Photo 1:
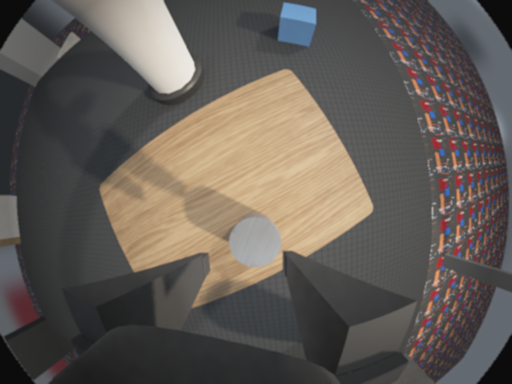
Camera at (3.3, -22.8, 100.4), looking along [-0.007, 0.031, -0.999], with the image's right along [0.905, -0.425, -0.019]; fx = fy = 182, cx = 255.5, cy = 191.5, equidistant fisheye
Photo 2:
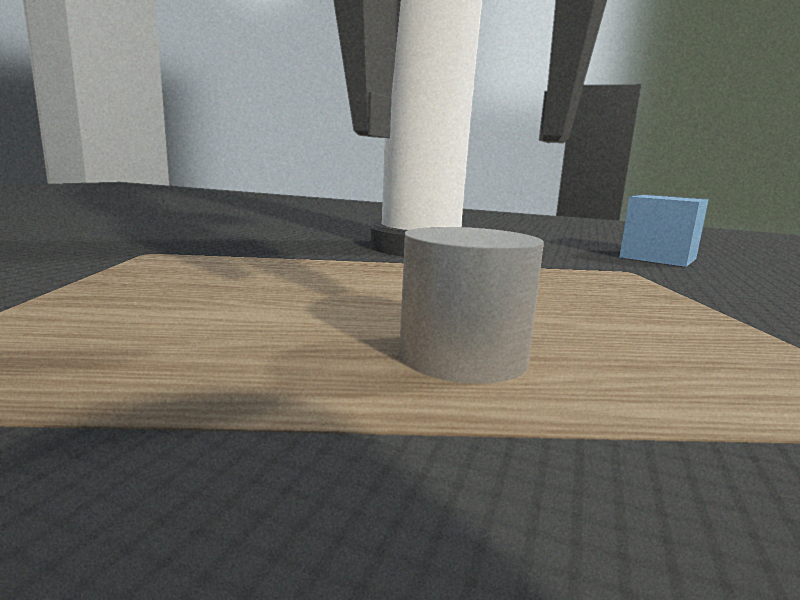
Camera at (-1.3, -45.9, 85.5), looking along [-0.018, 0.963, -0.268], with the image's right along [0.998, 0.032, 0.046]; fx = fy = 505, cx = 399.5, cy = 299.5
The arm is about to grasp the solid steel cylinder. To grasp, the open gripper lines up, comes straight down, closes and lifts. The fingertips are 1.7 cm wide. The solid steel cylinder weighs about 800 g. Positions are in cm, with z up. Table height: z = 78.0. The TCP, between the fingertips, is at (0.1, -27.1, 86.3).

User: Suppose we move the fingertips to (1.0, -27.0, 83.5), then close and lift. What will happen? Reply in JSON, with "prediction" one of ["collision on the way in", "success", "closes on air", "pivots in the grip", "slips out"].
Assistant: {"prediction": "closes on air"}
